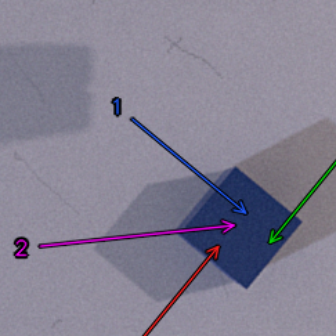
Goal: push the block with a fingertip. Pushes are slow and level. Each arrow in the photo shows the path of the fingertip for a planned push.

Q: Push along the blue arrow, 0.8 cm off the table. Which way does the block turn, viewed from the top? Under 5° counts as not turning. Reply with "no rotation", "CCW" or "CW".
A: CW
